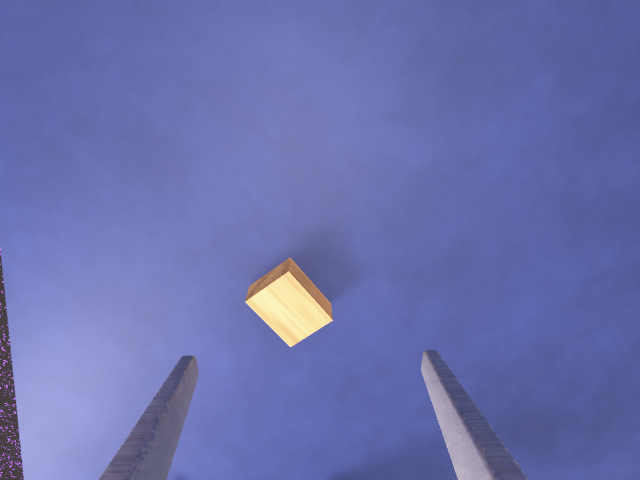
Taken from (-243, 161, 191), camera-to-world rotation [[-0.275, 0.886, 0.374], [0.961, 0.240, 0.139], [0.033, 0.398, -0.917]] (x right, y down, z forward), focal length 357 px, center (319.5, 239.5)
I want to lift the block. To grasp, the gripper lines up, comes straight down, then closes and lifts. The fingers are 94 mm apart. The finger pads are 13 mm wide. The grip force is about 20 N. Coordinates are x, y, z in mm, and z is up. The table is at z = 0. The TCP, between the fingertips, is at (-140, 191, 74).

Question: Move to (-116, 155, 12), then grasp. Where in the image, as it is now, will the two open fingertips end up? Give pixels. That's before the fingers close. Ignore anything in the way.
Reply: (159, 307) and (319, 304)

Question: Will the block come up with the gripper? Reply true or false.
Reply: false

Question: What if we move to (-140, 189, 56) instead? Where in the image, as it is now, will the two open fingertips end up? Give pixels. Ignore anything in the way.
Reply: (204, 336) and (406, 331)

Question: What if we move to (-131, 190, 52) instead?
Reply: (206, 346) and (400, 341)
